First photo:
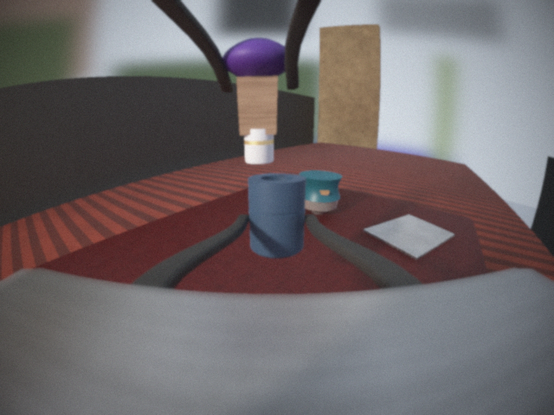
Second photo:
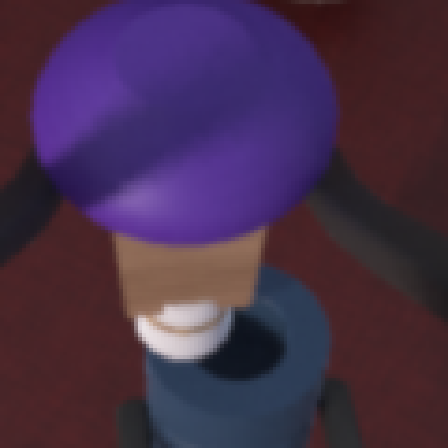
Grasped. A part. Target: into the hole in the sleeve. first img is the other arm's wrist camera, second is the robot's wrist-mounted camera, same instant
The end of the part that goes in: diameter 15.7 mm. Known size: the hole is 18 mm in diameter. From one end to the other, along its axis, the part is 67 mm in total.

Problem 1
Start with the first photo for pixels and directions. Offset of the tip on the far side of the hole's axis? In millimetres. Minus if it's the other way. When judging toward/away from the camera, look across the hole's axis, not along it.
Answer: -1.1

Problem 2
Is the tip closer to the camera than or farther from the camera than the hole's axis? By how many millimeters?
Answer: Closer, 1.1 mm

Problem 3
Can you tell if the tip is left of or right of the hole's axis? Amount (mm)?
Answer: Left, 9.8 mm

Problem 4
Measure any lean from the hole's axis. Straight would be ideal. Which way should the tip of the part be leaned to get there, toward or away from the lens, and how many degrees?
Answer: Toward the lens, 4°
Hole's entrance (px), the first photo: x=276, y=177
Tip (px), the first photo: x=259, y=161
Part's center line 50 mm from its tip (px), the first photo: x=258, y=71
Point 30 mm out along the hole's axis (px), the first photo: x=276, y=124
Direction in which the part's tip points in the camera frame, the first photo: [0.01, 0.93, 0.36]
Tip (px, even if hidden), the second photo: x=183, y=319
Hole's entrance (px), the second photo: x=237, y=335
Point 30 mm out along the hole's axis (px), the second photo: x=245, y=235
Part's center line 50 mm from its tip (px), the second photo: x=184, y=141
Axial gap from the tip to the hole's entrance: 9.5 mm
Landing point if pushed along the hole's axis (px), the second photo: x=183, y=347
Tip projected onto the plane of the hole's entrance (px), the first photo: x=259, y=178
